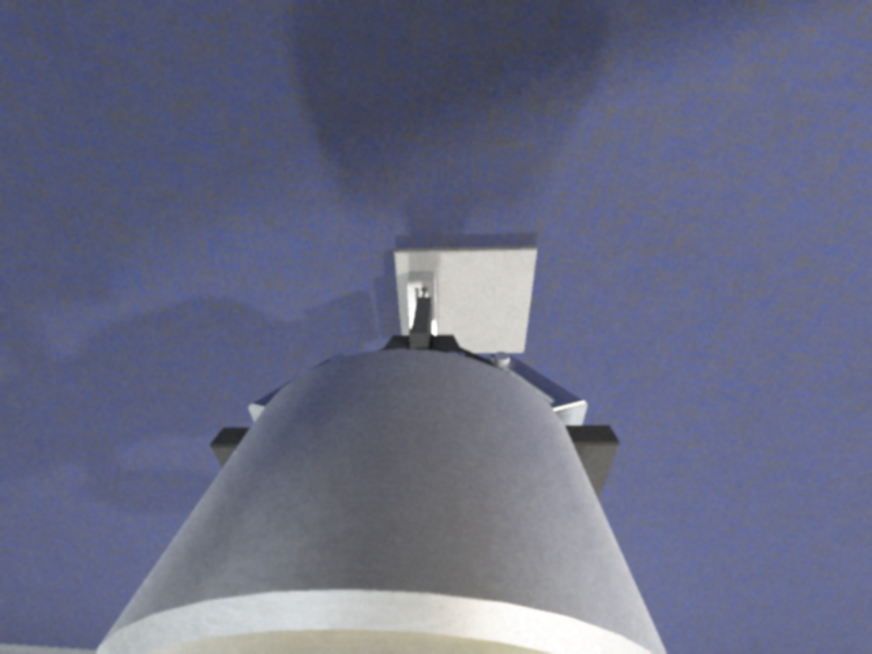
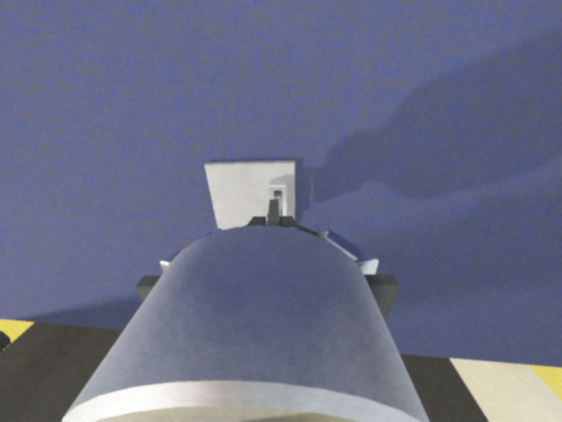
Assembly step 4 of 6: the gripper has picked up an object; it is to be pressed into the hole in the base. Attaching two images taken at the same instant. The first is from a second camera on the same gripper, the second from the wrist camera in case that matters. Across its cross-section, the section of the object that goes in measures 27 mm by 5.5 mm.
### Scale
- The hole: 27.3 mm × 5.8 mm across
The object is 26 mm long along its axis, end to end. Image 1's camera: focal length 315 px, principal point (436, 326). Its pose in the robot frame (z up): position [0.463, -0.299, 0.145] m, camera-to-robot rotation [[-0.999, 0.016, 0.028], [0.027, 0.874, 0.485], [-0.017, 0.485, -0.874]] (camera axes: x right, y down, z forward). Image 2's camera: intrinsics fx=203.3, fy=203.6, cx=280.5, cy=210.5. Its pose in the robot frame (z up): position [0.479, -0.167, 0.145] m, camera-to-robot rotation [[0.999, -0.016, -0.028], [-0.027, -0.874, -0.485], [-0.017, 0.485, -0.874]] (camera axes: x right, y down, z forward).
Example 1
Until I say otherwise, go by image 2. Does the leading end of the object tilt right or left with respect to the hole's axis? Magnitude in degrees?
left, 1°
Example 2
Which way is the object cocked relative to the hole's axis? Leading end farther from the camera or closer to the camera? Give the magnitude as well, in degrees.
farther, 5°
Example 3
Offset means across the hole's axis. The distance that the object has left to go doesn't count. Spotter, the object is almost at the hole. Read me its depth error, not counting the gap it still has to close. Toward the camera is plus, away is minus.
-1.5 mm
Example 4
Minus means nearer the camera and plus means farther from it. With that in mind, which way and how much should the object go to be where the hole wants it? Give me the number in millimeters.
-1.5 mm
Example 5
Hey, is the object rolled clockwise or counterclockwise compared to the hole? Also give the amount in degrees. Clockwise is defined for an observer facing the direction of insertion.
0°
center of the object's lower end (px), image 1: (425, 325)
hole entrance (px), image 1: (422, 315)
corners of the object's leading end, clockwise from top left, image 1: (417, 296), (431, 296), (433, 350), (421, 350)
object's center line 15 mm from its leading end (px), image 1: (423, 347)
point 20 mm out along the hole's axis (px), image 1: (419, 338)
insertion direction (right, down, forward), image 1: [0.02, -0.49, 0.87]
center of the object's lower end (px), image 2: (274, 218)
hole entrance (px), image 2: (278, 208)
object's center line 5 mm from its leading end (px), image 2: (274, 221)
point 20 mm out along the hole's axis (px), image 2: (277, 223)
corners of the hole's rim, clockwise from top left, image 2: (273, 190), (282, 190), (282, 224), (275, 224)
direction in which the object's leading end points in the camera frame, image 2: [-0.01, -0.41, 0.91]
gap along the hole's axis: 11.6 mm
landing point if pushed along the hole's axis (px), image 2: (275, 209)
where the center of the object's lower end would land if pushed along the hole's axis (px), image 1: (427, 312)
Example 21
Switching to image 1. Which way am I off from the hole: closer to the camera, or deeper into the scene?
Closer to the camera.
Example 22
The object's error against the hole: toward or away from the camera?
Toward
